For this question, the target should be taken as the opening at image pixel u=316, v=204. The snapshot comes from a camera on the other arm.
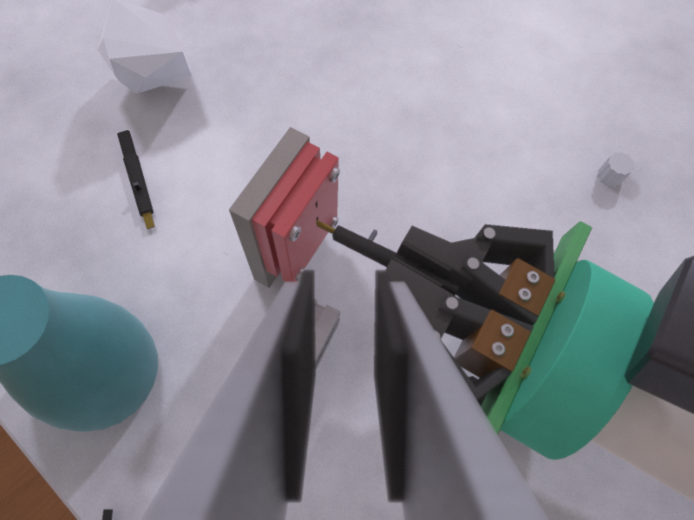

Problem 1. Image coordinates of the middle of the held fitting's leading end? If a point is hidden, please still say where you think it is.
(316, 223)

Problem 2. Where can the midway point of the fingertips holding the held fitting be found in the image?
(392, 259)

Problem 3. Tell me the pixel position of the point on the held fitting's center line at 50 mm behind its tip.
(422, 275)

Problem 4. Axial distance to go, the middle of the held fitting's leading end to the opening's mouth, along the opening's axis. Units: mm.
4 mm

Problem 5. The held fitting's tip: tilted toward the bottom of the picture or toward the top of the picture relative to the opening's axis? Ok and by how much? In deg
down, 2°

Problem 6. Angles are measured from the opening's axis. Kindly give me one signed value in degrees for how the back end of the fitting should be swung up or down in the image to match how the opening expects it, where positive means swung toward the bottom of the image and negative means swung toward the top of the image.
+2°

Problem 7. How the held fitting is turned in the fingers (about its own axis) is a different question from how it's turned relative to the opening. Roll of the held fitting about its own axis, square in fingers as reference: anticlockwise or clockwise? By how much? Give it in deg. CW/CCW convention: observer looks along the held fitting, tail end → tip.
Can't tell exactly from this view: probably between 21° clockwise and 23° anticlockwise. A closer look or another angle would help.

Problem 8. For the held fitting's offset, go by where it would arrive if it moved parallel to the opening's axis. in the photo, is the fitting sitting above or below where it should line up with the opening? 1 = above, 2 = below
2

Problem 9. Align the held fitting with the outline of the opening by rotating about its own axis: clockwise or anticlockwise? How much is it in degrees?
Unclear from this view: probably between 13° clockwise and 32° anticlockwise. A closer look or another angle would help.

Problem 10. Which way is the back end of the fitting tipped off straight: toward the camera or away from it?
The back end is tipped toward the camera.

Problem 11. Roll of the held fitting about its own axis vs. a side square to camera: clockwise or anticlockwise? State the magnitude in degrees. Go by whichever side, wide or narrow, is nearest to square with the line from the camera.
Unclear from this view: probably between 59° clockwise and 15° clockwise. A closer look or another angle would help.
